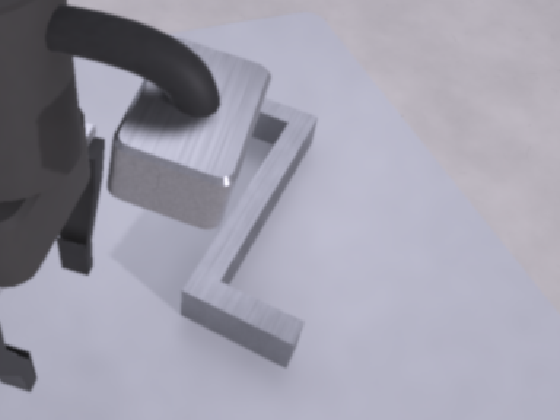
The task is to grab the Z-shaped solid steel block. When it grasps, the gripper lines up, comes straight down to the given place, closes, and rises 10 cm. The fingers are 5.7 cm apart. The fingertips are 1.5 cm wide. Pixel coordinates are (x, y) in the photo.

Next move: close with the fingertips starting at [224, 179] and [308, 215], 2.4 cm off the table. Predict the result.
It's held firmly, and lifts cleanly.
